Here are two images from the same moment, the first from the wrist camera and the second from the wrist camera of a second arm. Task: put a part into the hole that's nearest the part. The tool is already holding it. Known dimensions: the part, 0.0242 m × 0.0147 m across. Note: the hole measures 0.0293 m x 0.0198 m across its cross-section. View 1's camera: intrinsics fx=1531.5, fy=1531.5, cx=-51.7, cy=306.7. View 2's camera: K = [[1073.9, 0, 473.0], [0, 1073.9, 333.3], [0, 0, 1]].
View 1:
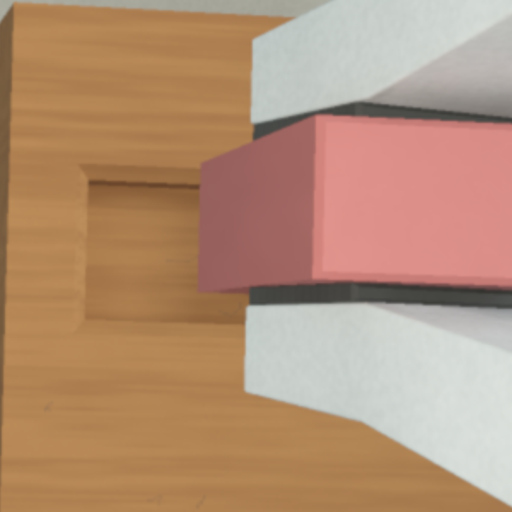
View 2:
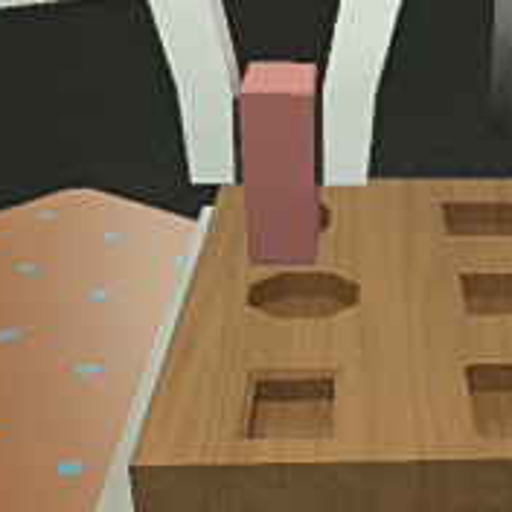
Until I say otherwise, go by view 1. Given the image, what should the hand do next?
It's lined up and straight, so push it straight in.

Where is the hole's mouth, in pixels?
(191, 252)

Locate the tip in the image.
(300, 232)

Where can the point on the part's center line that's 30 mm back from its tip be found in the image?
(407, 209)

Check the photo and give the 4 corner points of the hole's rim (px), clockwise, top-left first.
(91, 178), (293, 186), (290, 325), (87, 319)

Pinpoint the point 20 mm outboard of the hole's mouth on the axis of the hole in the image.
(233, 243)

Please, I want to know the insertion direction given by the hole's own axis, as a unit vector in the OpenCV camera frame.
[-0.11, 0.02, 0.99]

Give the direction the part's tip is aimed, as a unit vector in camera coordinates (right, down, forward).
[-0.12, 0.02, 0.99]

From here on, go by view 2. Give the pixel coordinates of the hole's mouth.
(292, 401)

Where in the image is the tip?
(286, 244)

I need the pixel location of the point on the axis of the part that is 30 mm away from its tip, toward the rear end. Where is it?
(280, 115)

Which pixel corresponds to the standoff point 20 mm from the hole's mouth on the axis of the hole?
(289, 328)

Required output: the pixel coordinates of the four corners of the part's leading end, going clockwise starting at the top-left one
(260, 226), (317, 226), (314, 265), (251, 265)

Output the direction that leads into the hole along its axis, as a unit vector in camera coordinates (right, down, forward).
[-0.04, 0.89, 0.46]

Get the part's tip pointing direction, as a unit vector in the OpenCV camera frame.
[-0.04, 0.89, 0.45]

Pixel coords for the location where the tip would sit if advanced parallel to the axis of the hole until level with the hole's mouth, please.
(292, 398)

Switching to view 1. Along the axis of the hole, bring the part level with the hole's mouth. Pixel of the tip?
(202, 252)

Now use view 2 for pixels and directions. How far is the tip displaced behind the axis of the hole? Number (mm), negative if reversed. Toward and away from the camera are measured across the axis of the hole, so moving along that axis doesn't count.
2
